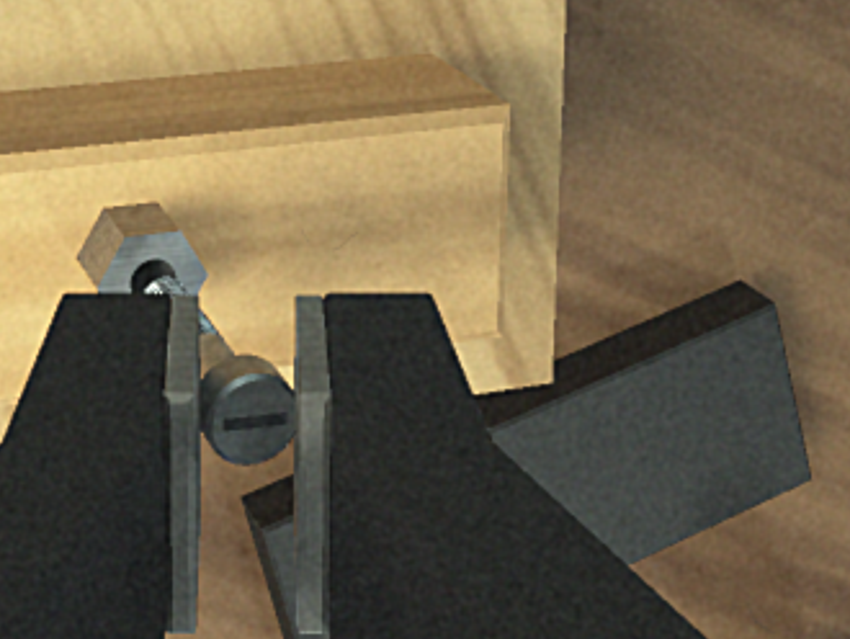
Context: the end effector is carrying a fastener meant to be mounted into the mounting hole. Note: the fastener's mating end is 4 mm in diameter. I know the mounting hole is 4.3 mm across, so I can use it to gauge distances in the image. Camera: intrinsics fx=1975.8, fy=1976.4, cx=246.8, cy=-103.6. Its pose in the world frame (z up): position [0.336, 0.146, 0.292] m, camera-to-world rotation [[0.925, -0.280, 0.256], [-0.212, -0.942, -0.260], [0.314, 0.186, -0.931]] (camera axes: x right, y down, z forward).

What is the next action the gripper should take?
It's lined up and straight, so slide it straight in.

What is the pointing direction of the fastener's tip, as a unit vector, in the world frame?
[0.00, 0.00, -1.00]

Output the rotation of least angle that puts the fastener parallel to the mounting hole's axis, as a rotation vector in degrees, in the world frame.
[0, 0, 0]

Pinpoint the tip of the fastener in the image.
[163, 297]

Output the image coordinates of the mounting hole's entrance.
[153, 281]

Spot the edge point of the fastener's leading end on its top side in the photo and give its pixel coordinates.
[163, 276]

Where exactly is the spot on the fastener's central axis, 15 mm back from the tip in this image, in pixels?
[214, 366]

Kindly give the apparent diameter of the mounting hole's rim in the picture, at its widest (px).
48

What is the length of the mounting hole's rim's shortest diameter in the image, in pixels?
42

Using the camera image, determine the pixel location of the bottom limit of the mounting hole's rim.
[153, 303]

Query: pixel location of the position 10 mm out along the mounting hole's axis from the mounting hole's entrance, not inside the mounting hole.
[184, 324]

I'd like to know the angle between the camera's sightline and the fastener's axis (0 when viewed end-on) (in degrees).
27

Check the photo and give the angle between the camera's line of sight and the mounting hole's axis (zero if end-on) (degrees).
27

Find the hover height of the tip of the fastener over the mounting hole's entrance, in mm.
3.7

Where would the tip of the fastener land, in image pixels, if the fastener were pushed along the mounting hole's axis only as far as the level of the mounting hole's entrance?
[152, 282]

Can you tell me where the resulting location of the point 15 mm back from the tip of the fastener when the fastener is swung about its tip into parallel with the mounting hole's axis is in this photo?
[214, 366]

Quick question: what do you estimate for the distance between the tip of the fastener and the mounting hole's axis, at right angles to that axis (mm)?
0.1

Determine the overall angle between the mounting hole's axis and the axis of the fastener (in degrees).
0
